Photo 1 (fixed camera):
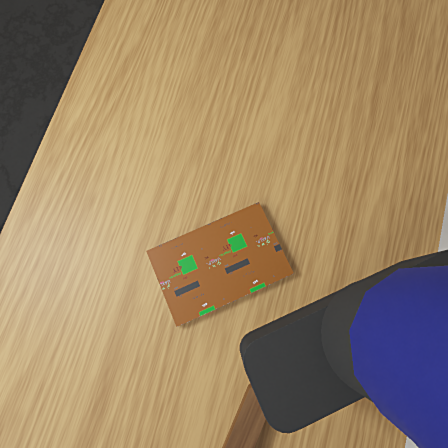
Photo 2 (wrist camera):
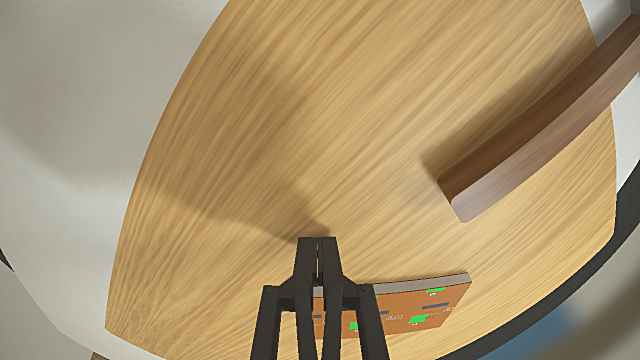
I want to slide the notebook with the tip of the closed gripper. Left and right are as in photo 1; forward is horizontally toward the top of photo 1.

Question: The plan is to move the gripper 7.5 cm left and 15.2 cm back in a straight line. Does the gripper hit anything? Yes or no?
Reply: Yes
